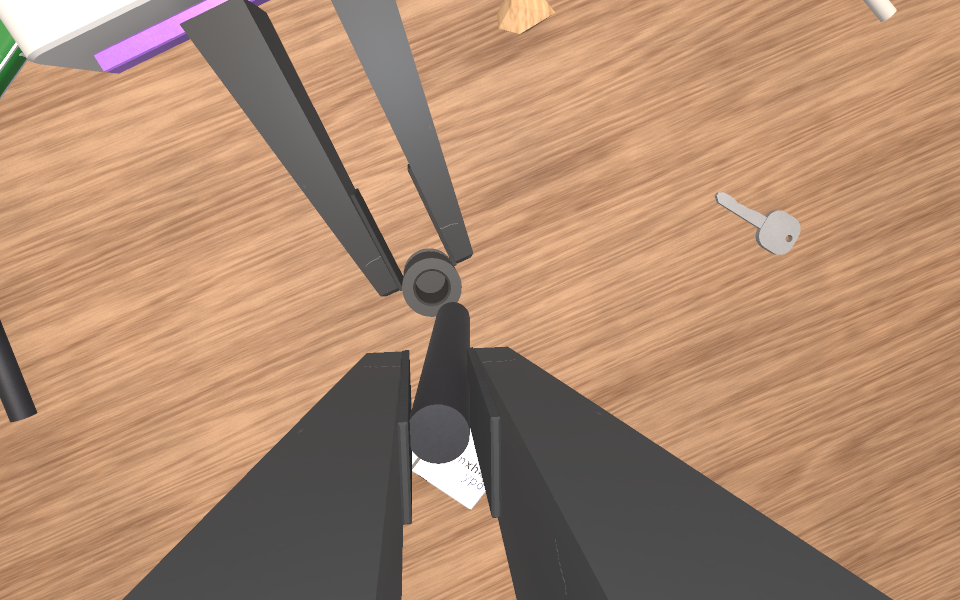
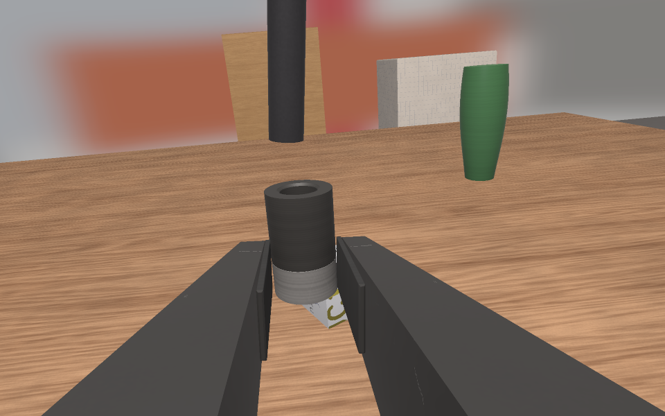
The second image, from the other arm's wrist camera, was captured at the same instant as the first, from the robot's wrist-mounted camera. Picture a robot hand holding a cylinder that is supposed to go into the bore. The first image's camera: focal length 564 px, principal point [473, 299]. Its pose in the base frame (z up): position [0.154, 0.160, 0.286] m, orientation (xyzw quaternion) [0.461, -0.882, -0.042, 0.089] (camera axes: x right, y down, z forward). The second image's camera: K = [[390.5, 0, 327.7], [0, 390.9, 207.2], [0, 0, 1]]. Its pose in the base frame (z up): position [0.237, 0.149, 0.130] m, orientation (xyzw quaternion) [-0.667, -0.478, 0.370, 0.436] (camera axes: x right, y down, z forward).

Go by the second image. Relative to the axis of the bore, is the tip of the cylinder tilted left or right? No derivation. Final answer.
Left

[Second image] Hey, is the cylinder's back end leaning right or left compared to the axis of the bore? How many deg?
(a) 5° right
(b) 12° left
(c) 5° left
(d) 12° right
a

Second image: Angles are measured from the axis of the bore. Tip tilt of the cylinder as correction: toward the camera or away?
As correction, the tip should be tilted 2° toward the camera.

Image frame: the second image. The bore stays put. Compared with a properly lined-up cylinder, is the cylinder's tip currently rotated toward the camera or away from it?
The tip is rotated 2° away from the camera.

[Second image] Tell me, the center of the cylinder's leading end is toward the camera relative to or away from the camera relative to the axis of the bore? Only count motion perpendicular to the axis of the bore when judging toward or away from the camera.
Away

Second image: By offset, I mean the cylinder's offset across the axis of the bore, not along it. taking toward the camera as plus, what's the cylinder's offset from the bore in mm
-9.7 mm
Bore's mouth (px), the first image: [432, 287]
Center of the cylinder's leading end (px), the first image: [453, 318]
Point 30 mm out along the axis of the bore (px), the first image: [435, 305]
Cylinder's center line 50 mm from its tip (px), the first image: [446, 366]
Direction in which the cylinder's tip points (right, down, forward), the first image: [-0.01, -0.19, 0.98]
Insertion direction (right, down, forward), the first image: [-0.11, -0.19, 0.98]
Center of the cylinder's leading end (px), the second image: [286, 139]
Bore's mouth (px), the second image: [298, 188]
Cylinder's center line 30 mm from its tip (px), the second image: [286, 33]
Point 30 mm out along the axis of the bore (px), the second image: [289, 82]
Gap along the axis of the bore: 13.2 mm
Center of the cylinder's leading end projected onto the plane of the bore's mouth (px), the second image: [290, 181]
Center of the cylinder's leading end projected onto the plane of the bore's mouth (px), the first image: [450, 309]

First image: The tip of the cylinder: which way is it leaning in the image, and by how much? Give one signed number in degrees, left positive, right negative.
-6°

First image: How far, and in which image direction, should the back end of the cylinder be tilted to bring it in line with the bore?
6° to the right
